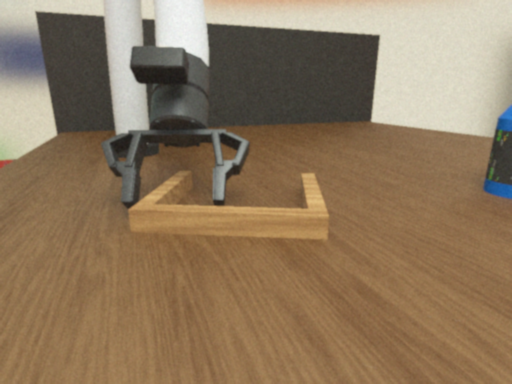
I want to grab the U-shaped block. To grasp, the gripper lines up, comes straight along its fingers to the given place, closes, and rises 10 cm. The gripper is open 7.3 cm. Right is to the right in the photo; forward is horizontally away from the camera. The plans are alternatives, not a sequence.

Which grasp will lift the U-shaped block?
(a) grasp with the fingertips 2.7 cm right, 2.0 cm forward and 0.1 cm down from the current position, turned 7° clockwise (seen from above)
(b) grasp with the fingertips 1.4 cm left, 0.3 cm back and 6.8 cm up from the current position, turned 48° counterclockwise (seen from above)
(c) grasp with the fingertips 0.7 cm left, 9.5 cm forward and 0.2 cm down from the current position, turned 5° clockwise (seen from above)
(c)

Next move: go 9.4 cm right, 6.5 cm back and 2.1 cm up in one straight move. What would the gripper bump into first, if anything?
The U-shaped block

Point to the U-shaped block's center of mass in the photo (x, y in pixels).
(235, 204)

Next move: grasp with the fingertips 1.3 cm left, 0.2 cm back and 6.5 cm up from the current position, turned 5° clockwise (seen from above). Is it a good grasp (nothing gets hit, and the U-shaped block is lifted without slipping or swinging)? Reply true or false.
false

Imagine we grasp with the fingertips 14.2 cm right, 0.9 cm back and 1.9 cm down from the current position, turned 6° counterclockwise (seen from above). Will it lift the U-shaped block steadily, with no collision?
No

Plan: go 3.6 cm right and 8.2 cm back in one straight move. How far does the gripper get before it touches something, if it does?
About 1.9 cm

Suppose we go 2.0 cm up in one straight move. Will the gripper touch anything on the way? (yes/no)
no

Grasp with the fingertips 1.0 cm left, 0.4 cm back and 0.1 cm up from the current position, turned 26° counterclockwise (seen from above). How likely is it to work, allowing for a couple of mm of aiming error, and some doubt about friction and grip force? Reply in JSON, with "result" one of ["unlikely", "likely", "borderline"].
{"result": "borderline"}

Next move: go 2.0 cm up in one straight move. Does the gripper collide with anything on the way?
No.

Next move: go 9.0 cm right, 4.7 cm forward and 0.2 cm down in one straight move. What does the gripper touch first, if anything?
The U-shaped block
